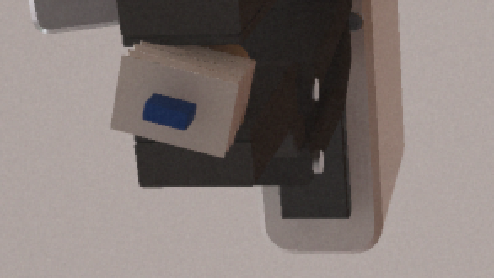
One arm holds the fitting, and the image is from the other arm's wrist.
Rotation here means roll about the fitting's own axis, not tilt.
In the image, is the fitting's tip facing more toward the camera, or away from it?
Toward

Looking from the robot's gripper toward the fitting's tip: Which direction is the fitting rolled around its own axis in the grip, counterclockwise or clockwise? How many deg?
Counterclockwise, 16°
